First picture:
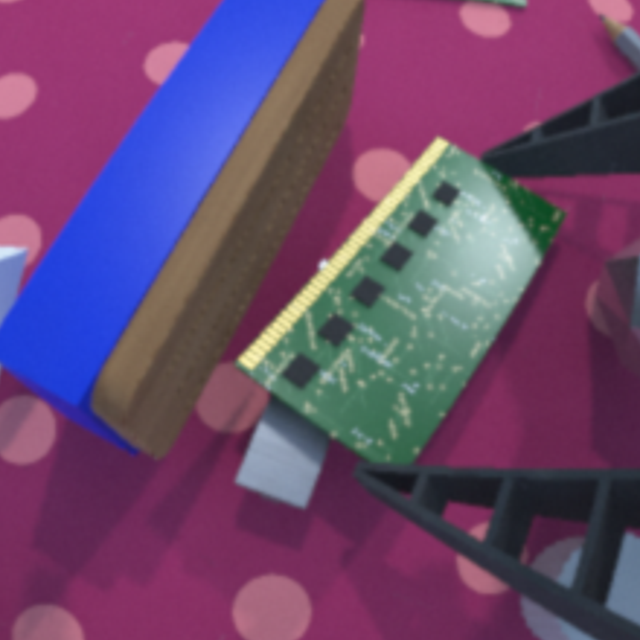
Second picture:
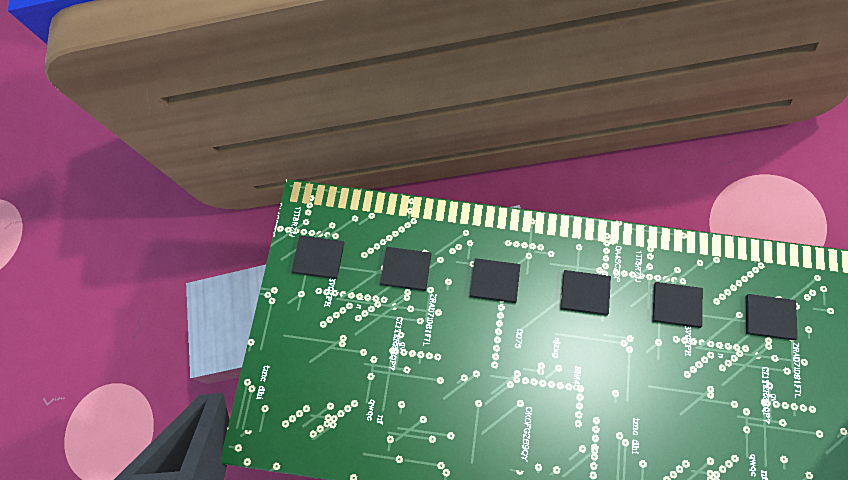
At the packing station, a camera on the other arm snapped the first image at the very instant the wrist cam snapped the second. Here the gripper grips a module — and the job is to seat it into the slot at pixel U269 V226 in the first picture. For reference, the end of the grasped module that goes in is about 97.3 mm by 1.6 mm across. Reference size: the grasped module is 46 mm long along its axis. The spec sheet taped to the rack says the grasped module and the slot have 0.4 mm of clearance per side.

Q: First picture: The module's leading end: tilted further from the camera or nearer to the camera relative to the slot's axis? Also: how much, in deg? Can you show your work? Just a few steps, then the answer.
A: If it were straight, the module would be seen about 85° from end-on
It's seen about 77° from end-on
Its tail end leans 85 - 77 = 8° nearer to the camera, so its leading end points further from the camera
Final answer: 8° further
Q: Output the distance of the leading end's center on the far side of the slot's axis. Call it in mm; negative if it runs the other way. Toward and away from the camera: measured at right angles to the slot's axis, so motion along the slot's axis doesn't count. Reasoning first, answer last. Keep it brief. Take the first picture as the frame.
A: The first picture: leading end at (351, 236), slot at (269, 226)
The second picture: leading end at (581, 217), slot at (495, 102)
Let g be the gap along the axis, d the offset away from the first picture's camera, and s the offset downward in the first picture
s ≈ -6.1 mm
In the first picture it looks 20.7 mm out along the axis: 0.98 g + 0.2 d = 20.7
In the second picture it looks 11.6 mm across the axis (right is positive): 0.49 d - 0.87 s = 11.6
Solving: g = 18.5 mm, d = 12.8 mm
Final answer: 12.8
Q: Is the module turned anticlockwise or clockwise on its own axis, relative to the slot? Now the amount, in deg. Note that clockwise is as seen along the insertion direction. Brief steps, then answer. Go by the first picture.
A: Across its leading end, its midline runs from (241, 357) to (433, 142)
Matched to the slot, that would run from (242, 371) to (439, 122)
So it's rolled about 12° clockwise
Final answer: 12° clockwise
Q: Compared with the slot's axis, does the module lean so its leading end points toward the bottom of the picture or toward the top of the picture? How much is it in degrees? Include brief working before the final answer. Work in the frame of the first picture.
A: Leading end at (351, 236)
30 mm back along its center line: (448, 297)
If it were straight, that would be at (456, 280)
The difference has a component of 18.5 px toward the bottom of the picture
At about 3.91 px/mm, that's 18.5 / 3.91 = 4.7 mm
Its tail end leans asin(4.7 / 30) = 9° that way, so its leading end points toward the top of the picture
Final answer: 9° up
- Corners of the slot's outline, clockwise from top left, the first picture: (343, 88), (342, 94), (178, 394), (177, 391)
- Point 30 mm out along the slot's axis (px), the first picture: (380, 274)
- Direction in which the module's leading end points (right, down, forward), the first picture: [-0.77, -0.50, 0.39]
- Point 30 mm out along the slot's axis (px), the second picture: (515, 277)
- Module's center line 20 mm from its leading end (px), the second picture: (572, 337)
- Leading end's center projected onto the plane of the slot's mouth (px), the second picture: (565, 117)
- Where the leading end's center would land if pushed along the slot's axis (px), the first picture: (288, 209)
